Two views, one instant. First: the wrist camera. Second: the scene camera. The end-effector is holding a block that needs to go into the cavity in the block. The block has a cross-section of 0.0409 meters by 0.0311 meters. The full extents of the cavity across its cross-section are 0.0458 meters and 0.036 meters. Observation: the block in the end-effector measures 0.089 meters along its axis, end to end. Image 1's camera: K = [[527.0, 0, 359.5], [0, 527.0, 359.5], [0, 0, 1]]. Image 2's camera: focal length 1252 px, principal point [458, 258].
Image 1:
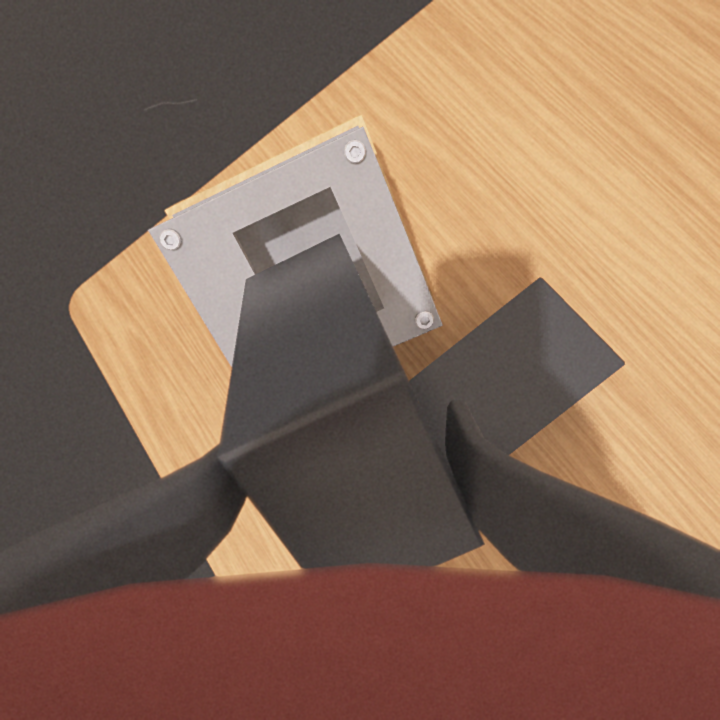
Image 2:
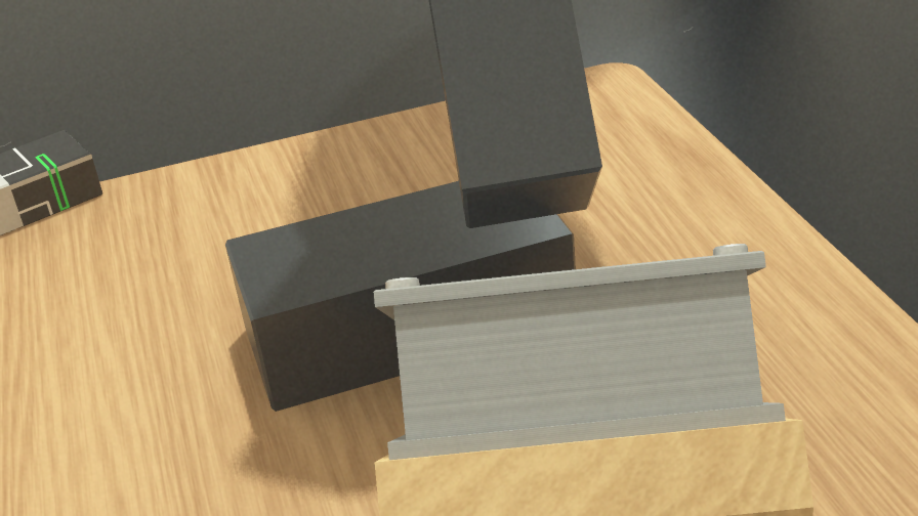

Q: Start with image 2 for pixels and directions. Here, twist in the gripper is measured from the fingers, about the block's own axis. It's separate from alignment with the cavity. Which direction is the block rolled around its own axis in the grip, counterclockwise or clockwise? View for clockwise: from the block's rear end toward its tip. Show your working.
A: Across its tip, its midline runs from [468, 212] to [592, 191]
Square in the fingers, that would run from [474, 216] to [588, 186]
So it's rolled about 24° counterclockwise
=> counterclockwise

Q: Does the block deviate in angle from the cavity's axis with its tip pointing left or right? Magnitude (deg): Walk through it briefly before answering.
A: Tip at [530, 201]
30 mm back along its center line: [509, 80]
If it were straight, that would be at [517, 77]
The difference has a component of 8.3 px left
At about 4.21 px/mm, that's 8.3 / 4.21 = 2.0 mm
Its rear end leans asin(2.0 / 30) = 4° that way, so its tip points right
=> 4 deg right

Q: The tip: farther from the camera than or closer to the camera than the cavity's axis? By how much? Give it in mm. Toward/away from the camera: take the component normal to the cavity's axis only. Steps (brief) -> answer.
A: Image 2: tip at [530, 201], cavity at [542, 286]
Image 1: tip at [322, 312], cavity at [311, 272]
Let g be the gap along the axis, d the offset away from image 2's camera, and s the offset to the right in image 2
s ≈ -0.8 mm
In image 2 it looks 20.1 mm out along the axis: 1.0 g - 0.08 d = 20.1
In image 1 it looks 12.1 mm out along the axis: 0.26 g + 0.84 d + 0.47 s = 12.1
Solving: g = 20.8 mm, d = 8.4 mm
=> 8.4 mm farther

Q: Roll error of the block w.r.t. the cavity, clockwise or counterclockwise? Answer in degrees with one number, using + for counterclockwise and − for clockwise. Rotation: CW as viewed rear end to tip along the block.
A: 1

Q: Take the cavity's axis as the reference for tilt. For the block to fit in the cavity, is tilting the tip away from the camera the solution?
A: Yes

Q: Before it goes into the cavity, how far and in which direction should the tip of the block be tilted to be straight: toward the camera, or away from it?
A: 4° away from the camera

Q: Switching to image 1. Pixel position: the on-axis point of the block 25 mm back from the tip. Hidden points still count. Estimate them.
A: [329, 345]

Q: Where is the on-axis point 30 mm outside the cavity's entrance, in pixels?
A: [308, 298]

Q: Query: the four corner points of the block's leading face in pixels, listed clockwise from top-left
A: [249, 279], [337, 236], [387, 342], [308, 379]

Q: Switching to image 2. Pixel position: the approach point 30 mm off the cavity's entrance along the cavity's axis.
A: [528, 156]

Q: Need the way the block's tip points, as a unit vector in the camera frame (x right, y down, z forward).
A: [0.16, 0.97, -0.18]

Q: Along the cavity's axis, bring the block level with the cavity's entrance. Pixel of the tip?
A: [539, 289]

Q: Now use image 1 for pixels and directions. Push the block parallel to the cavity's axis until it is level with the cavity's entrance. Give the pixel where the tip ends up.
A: [322, 292]
